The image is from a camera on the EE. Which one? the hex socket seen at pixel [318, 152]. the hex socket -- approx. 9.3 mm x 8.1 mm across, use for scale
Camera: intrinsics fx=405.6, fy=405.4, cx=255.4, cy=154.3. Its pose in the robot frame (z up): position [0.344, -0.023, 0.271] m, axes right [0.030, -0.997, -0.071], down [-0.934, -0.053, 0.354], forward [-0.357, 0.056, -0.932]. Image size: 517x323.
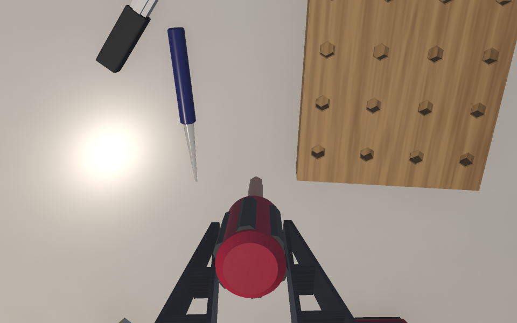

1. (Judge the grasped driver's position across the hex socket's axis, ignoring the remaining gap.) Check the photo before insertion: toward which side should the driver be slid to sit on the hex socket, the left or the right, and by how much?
The right, 40 mm
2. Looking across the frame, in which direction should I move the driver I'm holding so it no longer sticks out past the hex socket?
To the right.
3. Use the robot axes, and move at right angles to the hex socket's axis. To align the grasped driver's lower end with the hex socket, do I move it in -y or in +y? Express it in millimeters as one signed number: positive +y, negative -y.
-39
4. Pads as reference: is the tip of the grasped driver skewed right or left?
right
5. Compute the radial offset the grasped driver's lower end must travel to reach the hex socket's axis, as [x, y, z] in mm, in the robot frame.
[19.0, -38.9, 0.0]
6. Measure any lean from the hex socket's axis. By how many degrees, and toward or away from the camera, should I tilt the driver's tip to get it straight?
11 degrees, toward the camera.
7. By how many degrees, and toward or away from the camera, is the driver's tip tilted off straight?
11 degrees, away from the camera.
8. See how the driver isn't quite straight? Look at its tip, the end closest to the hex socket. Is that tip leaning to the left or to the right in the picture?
Left
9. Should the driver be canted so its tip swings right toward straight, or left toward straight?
Right
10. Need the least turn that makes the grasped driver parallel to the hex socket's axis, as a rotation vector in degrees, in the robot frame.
[-3, -11, 0]
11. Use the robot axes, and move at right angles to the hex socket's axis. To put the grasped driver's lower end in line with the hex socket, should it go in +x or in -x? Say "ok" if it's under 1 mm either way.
+x
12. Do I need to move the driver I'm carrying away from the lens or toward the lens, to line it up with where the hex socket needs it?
I need to move it toward the lens.
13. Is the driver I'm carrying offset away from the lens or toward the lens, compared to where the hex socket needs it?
It's offset away from the lens.
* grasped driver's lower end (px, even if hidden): (256, 182)
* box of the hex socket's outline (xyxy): [312, 145, 325, 158]
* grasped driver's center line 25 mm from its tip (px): (255, 192)
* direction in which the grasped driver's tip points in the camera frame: [0.02, -0.17, 0.98]
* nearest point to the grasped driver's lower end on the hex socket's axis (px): (319, 158)
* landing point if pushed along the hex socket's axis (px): (257, 175)
